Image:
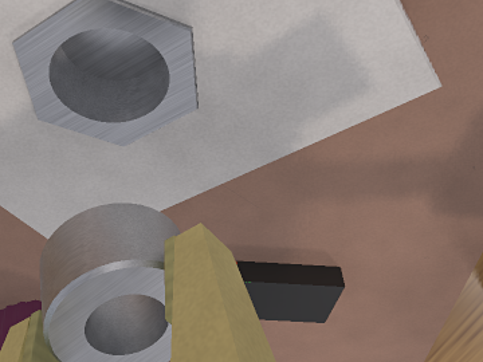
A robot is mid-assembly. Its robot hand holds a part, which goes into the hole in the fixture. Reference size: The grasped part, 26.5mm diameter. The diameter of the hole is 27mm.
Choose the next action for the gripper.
Swing the part's tail end 11 degrees left and 15 degrees to the far side, pivoting on its leading end. Shift the part 4 mm left and 6 mm to the near side. Then push it straight in.

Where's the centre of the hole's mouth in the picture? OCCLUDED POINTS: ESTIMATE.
[109, 78]

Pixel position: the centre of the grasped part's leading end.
[113, 262]

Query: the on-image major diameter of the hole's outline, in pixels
121 px

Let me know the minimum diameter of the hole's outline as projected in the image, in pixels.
93 px

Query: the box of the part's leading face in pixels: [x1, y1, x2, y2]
[39, 203, 184, 314]

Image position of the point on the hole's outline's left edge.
[48, 72]

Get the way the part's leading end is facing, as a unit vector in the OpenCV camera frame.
[-0.21, -0.52, 0.83]

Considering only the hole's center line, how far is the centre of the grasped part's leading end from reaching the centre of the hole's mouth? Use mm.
44 mm

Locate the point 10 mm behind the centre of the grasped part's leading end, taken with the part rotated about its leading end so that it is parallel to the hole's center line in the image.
[109, 311]

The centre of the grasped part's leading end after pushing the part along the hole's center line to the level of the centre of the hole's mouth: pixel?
[126, 101]
